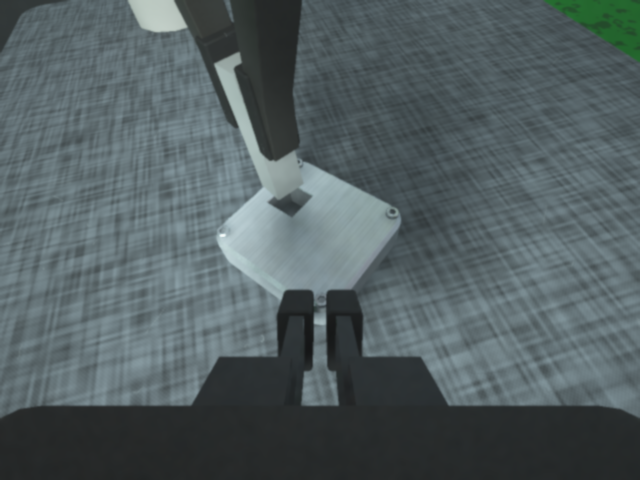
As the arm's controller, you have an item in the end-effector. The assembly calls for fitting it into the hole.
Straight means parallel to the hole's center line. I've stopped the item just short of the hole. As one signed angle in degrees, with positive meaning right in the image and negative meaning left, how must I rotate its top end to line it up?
5°

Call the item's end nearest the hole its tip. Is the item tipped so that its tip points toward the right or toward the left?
Its tip points toward the right.

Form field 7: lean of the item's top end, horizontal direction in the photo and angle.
Left, 5°

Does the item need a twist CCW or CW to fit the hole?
It needs a 13° twist CCW.

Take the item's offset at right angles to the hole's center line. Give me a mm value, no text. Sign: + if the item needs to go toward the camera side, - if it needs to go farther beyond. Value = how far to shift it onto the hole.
-1.4

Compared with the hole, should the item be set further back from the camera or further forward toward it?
Further back

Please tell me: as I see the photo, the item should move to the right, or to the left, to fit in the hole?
To the right

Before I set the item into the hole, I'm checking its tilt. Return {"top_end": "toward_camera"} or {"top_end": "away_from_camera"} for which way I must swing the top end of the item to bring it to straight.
{"top_end": "toward_camera"}

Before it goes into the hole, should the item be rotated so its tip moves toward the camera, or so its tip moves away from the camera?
It should be rotated so its tip moves away from the camera.

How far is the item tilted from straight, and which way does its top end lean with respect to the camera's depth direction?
6 degrees, top end away from the camera
